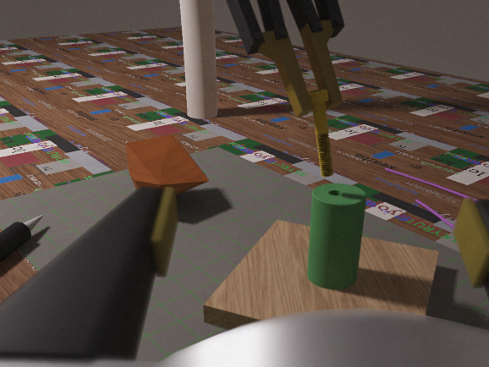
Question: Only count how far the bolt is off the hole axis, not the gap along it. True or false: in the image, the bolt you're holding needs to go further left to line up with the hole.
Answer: False
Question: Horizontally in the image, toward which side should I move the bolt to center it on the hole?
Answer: The right.
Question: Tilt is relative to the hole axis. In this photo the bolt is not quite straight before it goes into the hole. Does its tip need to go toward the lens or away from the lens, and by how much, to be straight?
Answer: Away from the lens, 4°
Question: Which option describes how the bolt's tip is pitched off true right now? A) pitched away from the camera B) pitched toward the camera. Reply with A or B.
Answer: B
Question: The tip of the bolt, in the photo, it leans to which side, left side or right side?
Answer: right
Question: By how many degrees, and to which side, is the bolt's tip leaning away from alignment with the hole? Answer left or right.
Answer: 11 degrees, right
